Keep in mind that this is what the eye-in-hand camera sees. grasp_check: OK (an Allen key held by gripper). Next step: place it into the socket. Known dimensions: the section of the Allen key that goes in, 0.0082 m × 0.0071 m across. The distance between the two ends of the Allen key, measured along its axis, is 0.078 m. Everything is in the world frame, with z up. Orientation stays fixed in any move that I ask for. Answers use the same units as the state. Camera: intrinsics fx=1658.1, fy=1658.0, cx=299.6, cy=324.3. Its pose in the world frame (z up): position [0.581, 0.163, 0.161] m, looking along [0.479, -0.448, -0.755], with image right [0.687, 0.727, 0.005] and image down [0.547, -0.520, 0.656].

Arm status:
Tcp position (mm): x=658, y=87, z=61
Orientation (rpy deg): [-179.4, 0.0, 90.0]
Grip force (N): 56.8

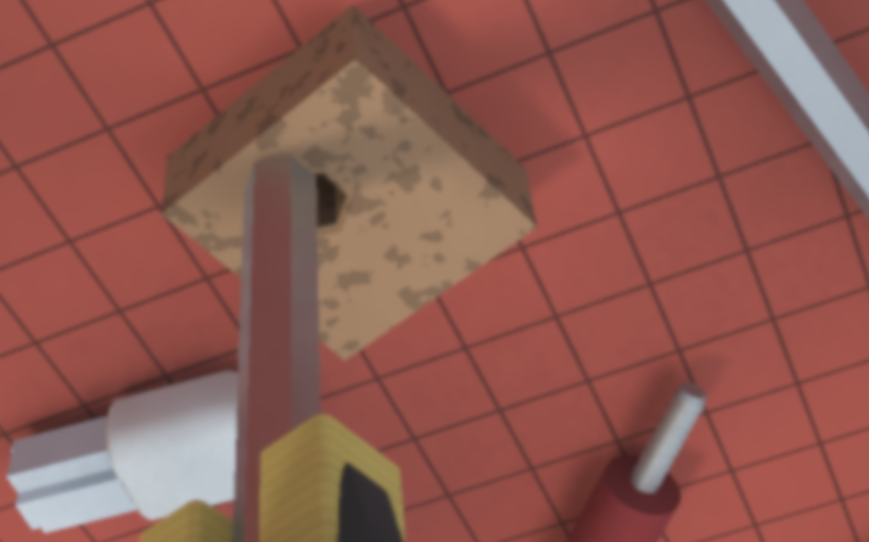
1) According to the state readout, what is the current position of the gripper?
x=658, y=87, z=61
